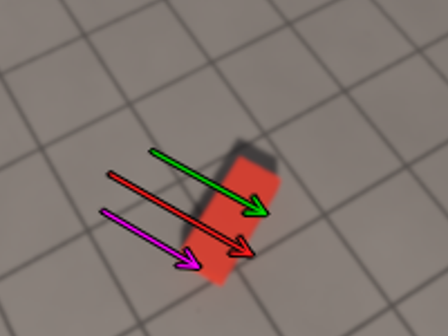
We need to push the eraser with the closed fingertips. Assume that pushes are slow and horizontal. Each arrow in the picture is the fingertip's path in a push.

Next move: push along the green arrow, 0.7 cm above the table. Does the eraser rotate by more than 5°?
Yes.

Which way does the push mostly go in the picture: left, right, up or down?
right

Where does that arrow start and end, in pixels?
From (152, 151) to (265, 213)
